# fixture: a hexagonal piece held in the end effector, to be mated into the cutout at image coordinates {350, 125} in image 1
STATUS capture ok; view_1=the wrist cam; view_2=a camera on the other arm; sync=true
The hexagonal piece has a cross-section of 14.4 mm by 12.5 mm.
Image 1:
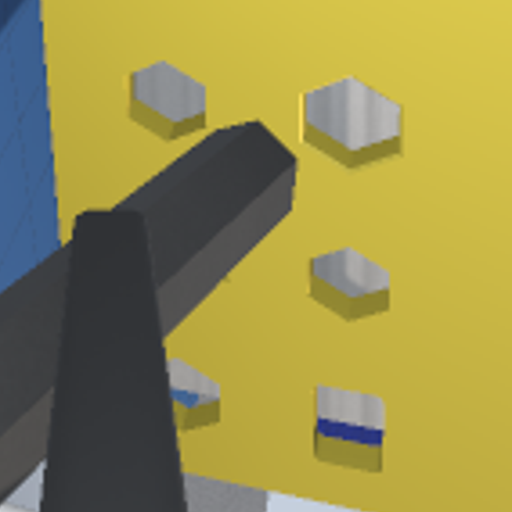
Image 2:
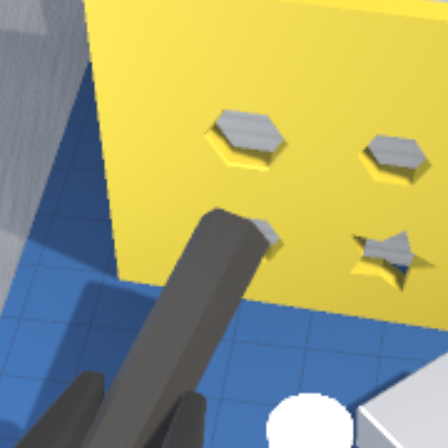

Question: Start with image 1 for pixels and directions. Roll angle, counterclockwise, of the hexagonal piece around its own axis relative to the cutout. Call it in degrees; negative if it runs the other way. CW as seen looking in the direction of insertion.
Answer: -4
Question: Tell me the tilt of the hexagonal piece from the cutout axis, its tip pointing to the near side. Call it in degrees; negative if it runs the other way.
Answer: -10
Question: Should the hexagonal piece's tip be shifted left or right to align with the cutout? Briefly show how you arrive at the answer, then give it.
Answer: Tip at [252, 169], cutout at [350, 125]
Gap along the axis ≈ 12.1 mm
Pushed straight in, it lands at [267, 116]
Its miss has a component of 82.5 px left
Scale that way ≈ 7.11 px/mm
Offset = 82.5 / 7.11 = 11.6 mm
So: Right
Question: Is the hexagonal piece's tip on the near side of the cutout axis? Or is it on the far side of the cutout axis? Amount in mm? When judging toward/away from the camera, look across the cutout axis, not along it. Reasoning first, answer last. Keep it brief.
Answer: Image 1: tip at [252, 169], cutout at [350, 125]
Image 2: tip at [235, 229], cutout at [246, 140]
Let g be the gap along the axis, d the offset away from image 1's camera, and s the offset to the right in image 1
s ≈ -11.6 mm
In image 1 it looks 8.7 mm out along the axis: 0.59 g + 0.81 d + 0.04 s = 8.7
In image 2 it looks 16.6 mm out along the axis: 0.71 g - 0.05 d - 0.7 s = 16.6
Solving: g = 12.1 mm, d = 2.5 mm
So: 2.5 mm to the far side
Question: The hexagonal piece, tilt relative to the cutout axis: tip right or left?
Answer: Right
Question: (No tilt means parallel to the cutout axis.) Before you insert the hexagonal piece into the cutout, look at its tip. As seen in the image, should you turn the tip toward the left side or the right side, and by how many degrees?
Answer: The left side, 17 degrees
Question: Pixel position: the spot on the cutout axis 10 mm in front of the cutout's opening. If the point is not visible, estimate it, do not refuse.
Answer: [342, 169]
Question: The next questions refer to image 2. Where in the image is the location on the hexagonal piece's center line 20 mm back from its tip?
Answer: [189, 317]
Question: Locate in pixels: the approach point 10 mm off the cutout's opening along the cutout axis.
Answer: [234, 177]
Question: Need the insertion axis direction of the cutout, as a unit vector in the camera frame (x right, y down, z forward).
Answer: [0.23, -0.70, 0.67]
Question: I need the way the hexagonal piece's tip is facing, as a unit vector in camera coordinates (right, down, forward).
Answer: [0.43, -0.81, 0.41]
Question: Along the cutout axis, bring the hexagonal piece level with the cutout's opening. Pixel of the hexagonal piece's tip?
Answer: [250, 185]
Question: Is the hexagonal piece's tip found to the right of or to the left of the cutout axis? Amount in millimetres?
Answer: 3.3 mm right
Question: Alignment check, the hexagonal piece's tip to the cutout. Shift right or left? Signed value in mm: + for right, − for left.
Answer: -3.3
